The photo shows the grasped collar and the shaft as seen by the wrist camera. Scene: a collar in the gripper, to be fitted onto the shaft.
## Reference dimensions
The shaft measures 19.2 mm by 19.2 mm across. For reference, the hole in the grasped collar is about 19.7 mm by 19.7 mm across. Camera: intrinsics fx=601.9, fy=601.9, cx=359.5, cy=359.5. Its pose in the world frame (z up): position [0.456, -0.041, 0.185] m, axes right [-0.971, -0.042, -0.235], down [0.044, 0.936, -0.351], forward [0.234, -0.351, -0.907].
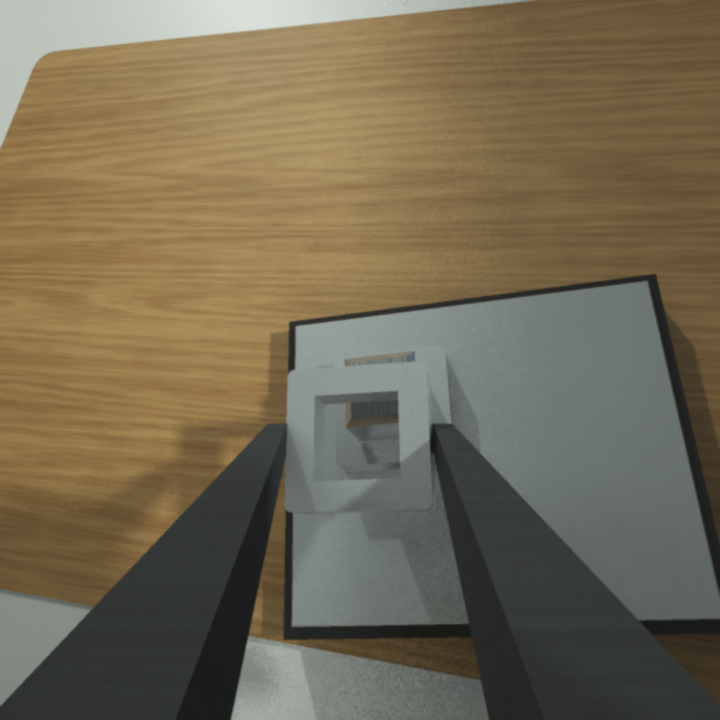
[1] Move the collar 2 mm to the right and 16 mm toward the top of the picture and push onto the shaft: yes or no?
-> No. Swing the collar's back end 2.2° to the left and 4.0° toward the top of the picture, pivoting on its leading end. Then make that move, and guide it straight on.
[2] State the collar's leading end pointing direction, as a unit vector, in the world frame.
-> [0.04, -0.07, -1.00]
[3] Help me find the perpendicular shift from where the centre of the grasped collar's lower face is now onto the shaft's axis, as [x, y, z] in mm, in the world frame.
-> [-1.8, -16.2, 0.0]
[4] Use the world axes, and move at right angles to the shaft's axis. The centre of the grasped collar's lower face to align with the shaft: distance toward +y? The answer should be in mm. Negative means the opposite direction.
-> -16
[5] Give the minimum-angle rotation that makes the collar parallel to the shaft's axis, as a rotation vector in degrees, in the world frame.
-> [4, 2, 0]
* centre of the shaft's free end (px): (379, 386)
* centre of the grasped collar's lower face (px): (363, 442)
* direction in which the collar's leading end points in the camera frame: [0.20, 0.29, 0.94]
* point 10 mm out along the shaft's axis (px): (370, 373)
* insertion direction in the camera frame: [0.23, 0.35, 0.91]
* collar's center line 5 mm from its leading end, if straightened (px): (359, 437)
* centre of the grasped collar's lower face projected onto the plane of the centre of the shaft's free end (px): (370, 448)
